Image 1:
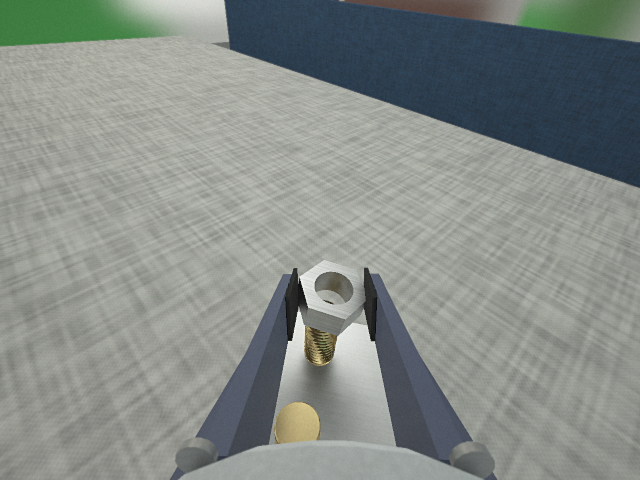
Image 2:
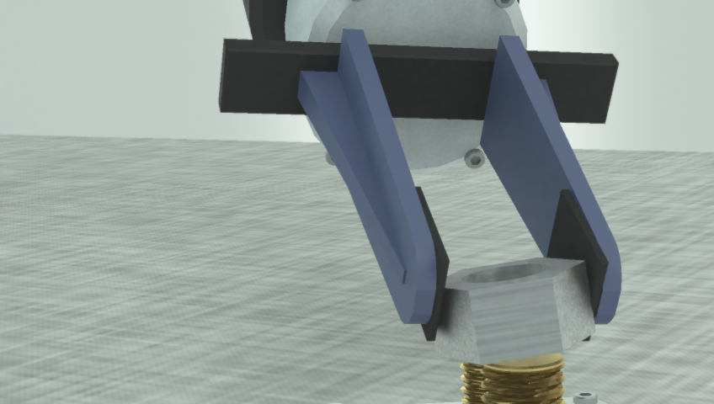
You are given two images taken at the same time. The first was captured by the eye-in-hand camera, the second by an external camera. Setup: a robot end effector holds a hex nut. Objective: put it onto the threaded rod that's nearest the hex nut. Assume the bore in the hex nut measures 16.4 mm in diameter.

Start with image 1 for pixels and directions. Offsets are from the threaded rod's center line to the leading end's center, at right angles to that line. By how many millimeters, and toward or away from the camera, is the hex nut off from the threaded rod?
2 mm away from the camera.
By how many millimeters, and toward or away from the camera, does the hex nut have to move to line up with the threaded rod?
2 mm toward the camera.
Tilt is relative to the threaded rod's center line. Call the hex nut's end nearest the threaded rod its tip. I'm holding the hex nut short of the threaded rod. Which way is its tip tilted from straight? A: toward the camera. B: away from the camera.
B
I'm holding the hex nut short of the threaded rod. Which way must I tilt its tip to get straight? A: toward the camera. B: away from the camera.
A
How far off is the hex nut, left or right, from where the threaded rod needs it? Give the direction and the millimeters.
2 mm right
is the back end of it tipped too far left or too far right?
right
